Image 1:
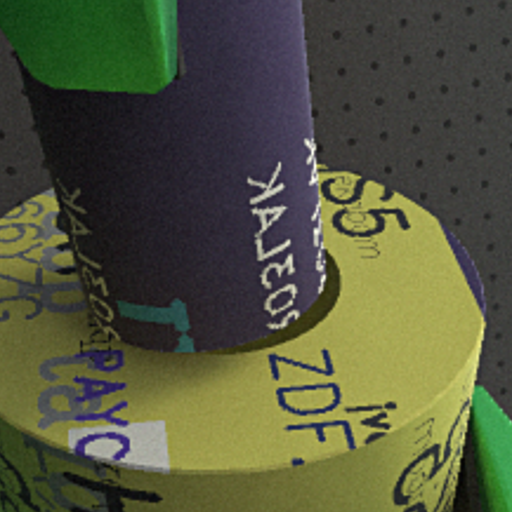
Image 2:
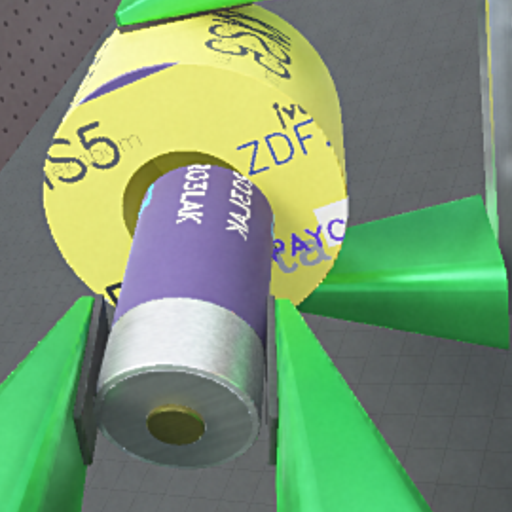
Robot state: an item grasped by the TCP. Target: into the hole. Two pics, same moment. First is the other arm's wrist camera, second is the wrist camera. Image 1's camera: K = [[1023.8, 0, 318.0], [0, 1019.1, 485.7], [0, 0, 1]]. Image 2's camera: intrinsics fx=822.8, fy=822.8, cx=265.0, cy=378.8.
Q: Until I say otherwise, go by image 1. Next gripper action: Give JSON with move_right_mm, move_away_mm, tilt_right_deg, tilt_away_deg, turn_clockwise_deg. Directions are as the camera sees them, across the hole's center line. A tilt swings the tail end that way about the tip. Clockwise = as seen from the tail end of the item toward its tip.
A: {"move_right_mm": 1.5, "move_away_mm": 3.1, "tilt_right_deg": 6, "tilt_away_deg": -3, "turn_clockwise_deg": 0}
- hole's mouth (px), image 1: [220, 278]
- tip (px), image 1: [207, 284]
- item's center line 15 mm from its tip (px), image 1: [182, 153]
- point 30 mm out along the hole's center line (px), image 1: [207, 2]
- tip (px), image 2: [207, 221]
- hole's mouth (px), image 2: [190, 214]
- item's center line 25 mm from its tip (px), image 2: [193, 309]
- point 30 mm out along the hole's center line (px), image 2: [172, 306]
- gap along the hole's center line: 0.2 cm
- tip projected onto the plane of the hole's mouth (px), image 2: [208, 217]
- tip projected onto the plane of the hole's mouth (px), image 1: [207, 295]
